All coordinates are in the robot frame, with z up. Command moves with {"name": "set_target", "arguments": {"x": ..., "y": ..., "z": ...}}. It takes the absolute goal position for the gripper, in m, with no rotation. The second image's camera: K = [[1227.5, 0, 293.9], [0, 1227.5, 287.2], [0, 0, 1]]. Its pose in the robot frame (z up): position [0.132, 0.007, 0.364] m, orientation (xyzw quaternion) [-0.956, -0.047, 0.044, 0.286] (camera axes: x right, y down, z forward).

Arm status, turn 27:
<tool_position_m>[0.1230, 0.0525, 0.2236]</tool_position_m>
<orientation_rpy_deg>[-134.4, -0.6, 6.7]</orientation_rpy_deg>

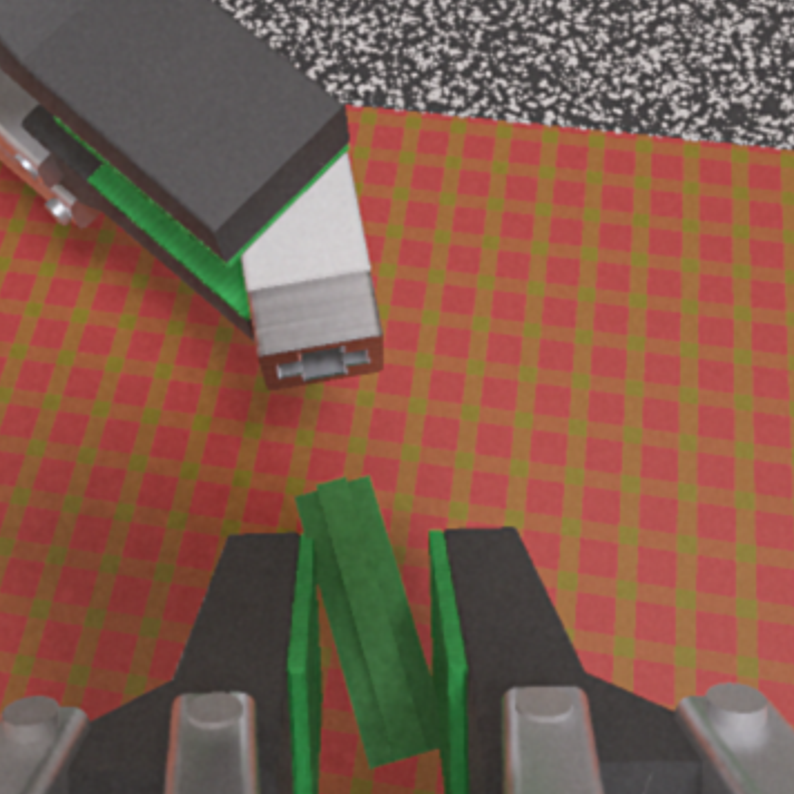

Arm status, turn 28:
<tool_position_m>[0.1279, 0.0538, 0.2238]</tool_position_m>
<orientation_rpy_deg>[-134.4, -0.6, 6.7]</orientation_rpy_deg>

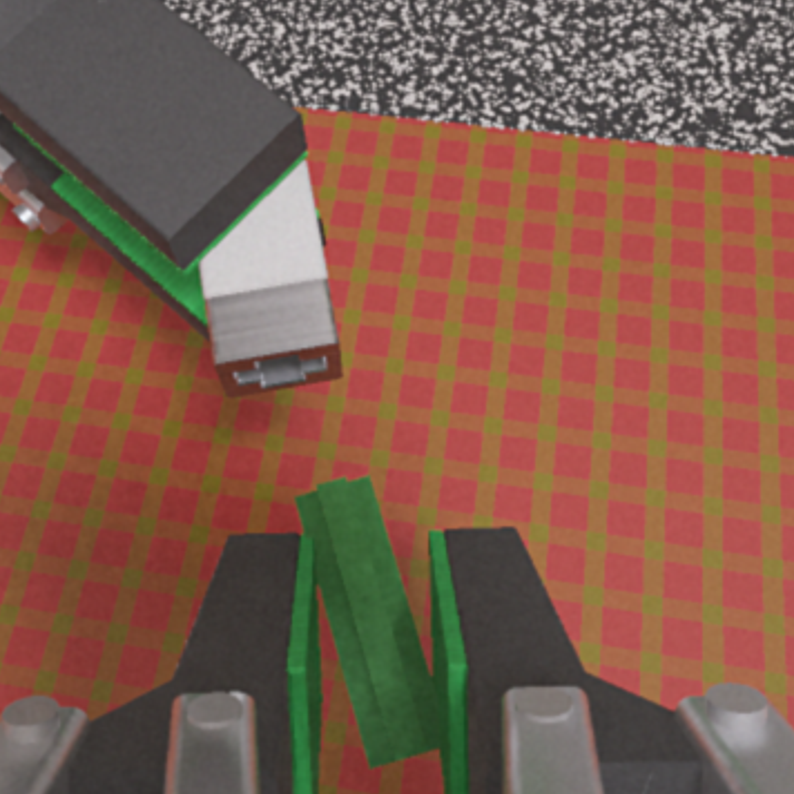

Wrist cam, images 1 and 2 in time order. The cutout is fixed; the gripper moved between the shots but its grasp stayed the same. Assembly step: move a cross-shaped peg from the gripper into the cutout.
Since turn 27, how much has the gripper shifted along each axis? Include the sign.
[0.0049, 0.0013, 0.0002]
